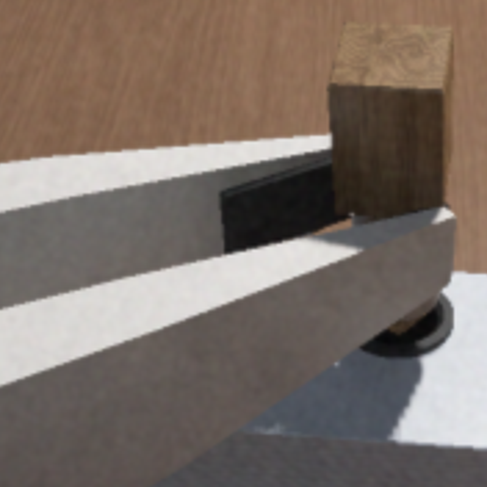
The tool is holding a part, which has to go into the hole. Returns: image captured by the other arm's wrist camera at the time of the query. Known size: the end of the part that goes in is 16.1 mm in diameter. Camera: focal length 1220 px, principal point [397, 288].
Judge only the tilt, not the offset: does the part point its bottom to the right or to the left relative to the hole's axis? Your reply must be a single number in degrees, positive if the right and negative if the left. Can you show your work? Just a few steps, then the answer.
Bottom at [398, 325]
50 mm back along its center line: [393, 118]
If it were straight, that would be at [403, 102]
The difference has a component of 9.0 px to the left
At about 6.0 px/mm, that's 9.0 / 6.0 = 1.5 mm
Its tail end leans asin(1.5 / 50) = 2° that way, so its bottom points to the right
Final answer: 2
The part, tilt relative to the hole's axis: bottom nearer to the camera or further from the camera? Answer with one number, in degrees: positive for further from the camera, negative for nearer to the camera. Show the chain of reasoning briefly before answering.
Bottom at [398, 325]
50 mm back along its center line: [393, 118]
If it were straight, that would be at [403, 102]
The difference has a component of 14.2 px nearer to the camera
At about 3.16 px/mm, that's 14.2 / 3.16 = 4.5 mm
Its tail end leans asin(4.5 / 50) = 5° that way, so its bottom points further from the camera
Final answer: 5
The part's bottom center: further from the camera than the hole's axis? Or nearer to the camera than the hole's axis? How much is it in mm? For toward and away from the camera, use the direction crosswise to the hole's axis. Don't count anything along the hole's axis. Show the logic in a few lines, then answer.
Bottom at [398, 325], hole at [397, 313]
Gap along the axis ≈ 1.8 mm
Pushed straight in, it lands at [398, 332]
Its miss has a component of 19.5 px nearer to the camera
Scale that way ≈ 3.35 px/mm
Offset = 19.5 / 3.35 = 5.8 mm
Final answer: 5.8 mm nearer
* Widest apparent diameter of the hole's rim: 82 px
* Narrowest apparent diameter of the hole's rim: 53 px
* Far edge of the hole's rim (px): [398, 287]
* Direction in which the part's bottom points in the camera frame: [0.02, 0.71, 0.71]
